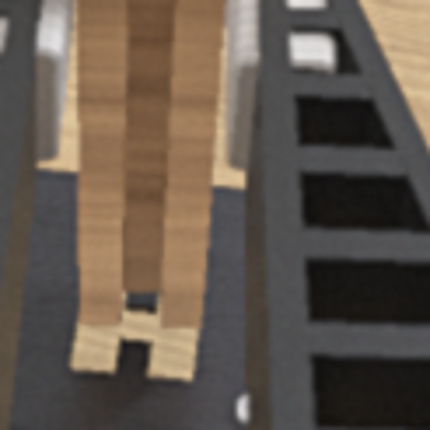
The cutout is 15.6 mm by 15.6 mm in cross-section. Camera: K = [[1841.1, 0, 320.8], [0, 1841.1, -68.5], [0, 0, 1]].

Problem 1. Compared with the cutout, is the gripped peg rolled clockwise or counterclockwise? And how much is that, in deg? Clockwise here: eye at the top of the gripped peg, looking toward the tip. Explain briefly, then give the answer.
Across its tip, its midline runs from (84, 274) to (202, 277)
Matched to the cutout, that would run from (84, 270) to (201, 281)
So it's rolled about 5° counterclockwise
Answer: Counterclockwise, 5°
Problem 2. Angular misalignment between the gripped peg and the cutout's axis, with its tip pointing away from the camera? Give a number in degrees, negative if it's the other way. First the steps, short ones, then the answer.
If it were straight, the gripped peg would be seen about 35° from end-on
It's seen about 32° from end-on
Its top leans 35 - 32 = 3° towards the camera, so its tip points away from the camera
Answer: 3
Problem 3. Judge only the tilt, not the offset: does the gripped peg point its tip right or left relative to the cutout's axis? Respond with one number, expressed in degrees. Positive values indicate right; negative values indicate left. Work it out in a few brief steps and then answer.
Tip at (143, 275)
50 mm back along its center line: (151, 27)
If it were straight, that would be at (153, 10)
The difference has a component of 1.5 px left
At about 9.14 px/mm, that's 1.5 / 9.14 = 0.2 mm
Its top leans asin(0.2 / 50) = 0° that way
Answer: 0
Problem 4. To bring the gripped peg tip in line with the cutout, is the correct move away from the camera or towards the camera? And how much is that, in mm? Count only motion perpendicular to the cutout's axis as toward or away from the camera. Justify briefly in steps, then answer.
Tip at (143, 275), cutout at (138, 321)
Gap along the axis ≈ 6.5 mm
Pushed straight in, it lands at (142, 304)
Its miss has a component of 17.3 px away from the camera
Scale that way ≈ 6.46 px/mm
Offset = 17.3 / 6.46 = 2.7 mm
Answer: Towards, 2.7 mm
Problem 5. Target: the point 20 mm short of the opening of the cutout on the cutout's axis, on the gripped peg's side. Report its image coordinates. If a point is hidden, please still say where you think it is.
(142, 229)
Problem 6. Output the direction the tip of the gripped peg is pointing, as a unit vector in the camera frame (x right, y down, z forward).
[-0.09, 0.68, 0.73]
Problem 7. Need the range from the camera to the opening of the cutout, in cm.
24.7 cm
